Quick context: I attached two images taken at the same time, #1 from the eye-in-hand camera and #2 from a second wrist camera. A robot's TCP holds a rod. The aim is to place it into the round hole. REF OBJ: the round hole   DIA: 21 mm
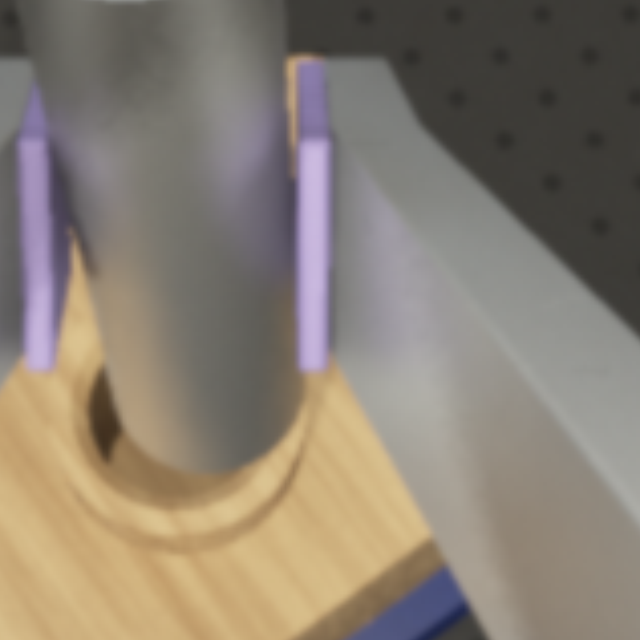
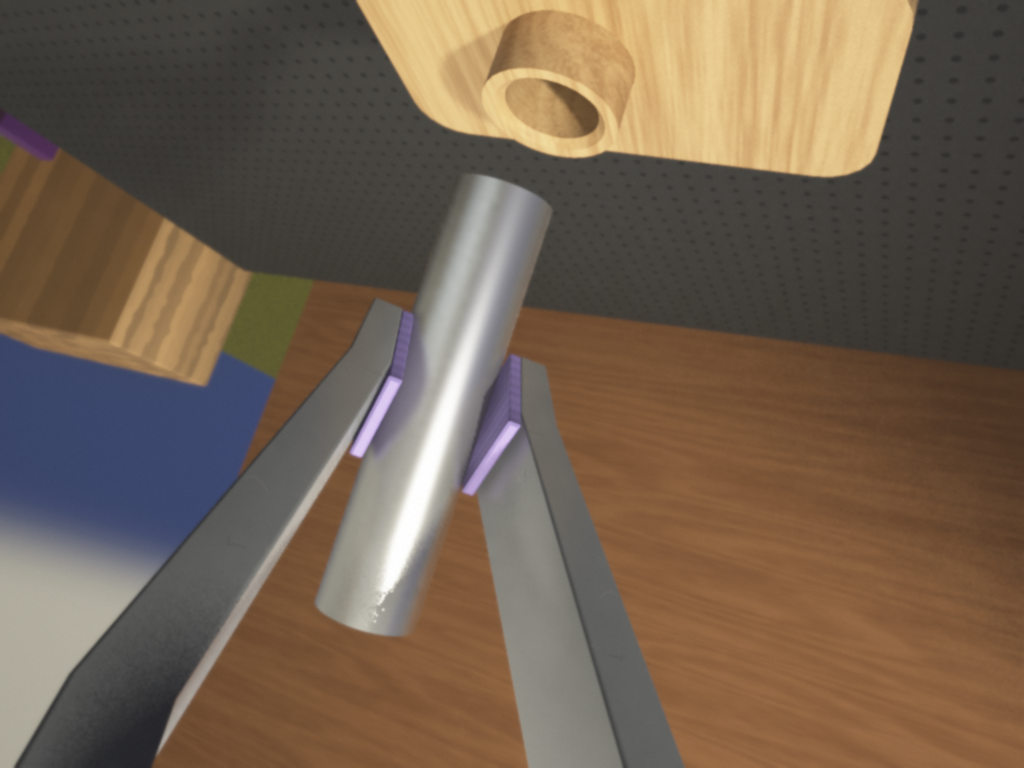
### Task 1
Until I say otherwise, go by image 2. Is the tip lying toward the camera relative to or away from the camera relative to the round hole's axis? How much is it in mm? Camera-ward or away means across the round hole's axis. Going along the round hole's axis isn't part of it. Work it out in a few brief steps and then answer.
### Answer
Image 2: tip at (504, 195), round hole at (549, 116)
Image 1: tip at (210, 383), round hole at (177, 405)
Let g be the gap along the axis, d the offset away from image 2's camera, and s the offset to the right in image 2
s ≈ -3.6 mm
In image 2 it looks 17.3 mm out along the axis: 0.85 g + 0.53 d + 0.01 s = 17.3
In image 1 it looks 1.8 mm out along the axis: 0.21 g + 0.98 d - 0.05 s = 1.8
Solving: g = 22.4 mm, d = -3.1 mm
Final answer: Toward, 3.1 mm
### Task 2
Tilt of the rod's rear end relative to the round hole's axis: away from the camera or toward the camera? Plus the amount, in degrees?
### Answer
Away, 12°
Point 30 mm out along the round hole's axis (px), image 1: (167, 343)
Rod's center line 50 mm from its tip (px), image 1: (174, 147)
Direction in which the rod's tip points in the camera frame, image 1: [0.05, 0.51, 0.86]
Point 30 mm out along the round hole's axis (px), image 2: (507, 241)
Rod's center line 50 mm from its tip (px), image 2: (426, 430)
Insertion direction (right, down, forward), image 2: [0.29, -0.93, 0.23]
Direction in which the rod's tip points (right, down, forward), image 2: [0.31, -0.95, 0.03]
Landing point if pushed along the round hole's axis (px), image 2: (535, 102)
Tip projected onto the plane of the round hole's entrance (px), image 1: (213, 426)
